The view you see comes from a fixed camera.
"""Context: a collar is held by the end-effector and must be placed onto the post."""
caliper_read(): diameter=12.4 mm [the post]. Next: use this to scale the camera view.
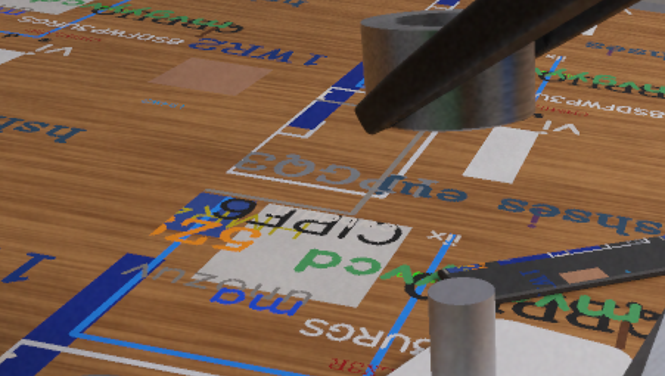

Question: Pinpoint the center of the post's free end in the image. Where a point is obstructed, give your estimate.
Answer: (461, 290)
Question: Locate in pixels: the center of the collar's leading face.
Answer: (451, 113)
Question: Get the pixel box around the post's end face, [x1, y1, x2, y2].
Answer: [427, 277, 494, 304]
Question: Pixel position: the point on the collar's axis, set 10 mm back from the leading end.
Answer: (449, 52)
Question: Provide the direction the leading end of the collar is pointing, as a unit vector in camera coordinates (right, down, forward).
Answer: [0.02, 0.95, 0.31]
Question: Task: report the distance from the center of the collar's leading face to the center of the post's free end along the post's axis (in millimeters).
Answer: 36.4 mm
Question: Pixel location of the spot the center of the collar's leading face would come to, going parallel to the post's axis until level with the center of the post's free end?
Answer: (457, 313)
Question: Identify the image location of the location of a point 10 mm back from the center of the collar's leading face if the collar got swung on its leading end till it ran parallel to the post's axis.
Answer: (450, 53)
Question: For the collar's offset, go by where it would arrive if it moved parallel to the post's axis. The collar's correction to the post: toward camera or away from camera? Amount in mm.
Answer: Away from camera, 9.7 mm.
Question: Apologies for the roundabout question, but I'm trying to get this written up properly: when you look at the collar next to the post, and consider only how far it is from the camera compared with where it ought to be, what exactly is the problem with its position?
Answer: It's too close to the camera
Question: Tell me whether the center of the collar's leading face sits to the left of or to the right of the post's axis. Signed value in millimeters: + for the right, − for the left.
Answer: -0.8
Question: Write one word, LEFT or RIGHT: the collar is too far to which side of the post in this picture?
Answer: LEFT
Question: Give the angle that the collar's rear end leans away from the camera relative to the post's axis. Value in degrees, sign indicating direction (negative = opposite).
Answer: 4
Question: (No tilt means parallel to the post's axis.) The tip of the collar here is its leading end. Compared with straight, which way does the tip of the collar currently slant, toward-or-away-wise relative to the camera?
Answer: Toward the camera
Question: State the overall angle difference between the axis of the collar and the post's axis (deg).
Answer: 4°
